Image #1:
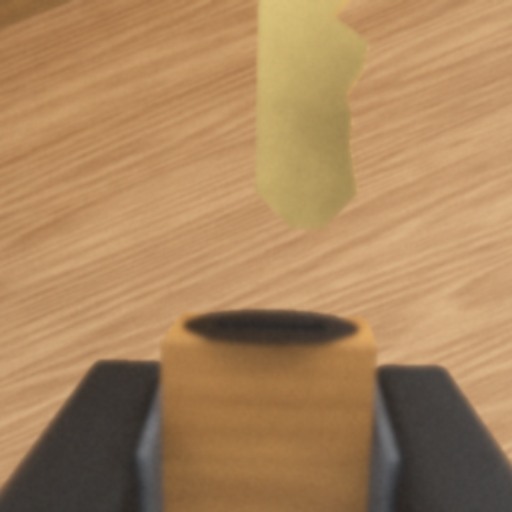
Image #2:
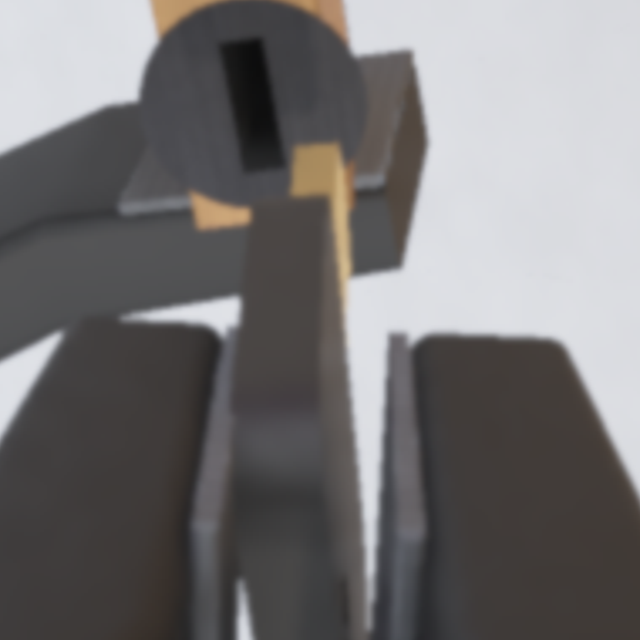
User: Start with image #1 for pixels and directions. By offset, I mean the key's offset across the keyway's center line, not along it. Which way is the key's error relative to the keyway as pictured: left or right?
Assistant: Right
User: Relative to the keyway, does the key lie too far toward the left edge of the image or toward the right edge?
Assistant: It lies too far toward the right edge.
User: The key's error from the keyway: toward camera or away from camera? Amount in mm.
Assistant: Away from camera, 4.3 mm.
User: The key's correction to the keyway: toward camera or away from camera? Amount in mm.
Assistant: Toward camera, 4.3 mm.
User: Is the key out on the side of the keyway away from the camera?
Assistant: Yes
